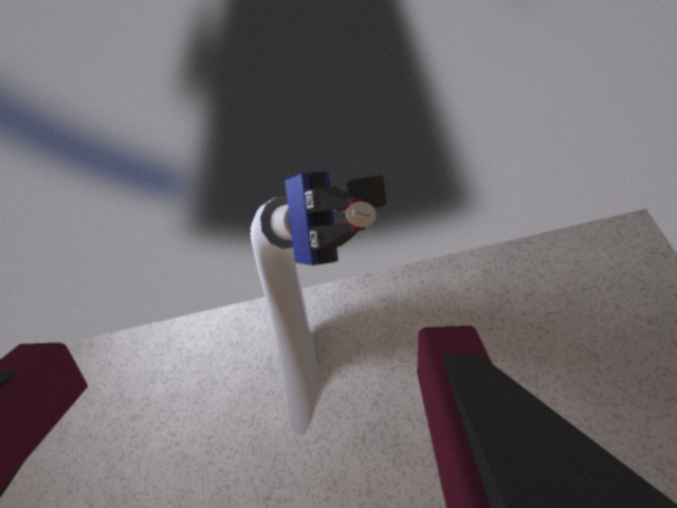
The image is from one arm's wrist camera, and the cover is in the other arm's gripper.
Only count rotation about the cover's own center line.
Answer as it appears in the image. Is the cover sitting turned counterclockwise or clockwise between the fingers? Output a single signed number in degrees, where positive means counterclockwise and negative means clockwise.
-18
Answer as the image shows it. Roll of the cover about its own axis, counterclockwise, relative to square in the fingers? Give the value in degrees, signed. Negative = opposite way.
-18
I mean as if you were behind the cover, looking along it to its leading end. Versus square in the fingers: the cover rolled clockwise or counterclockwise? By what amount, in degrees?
counterclockwise, 18°
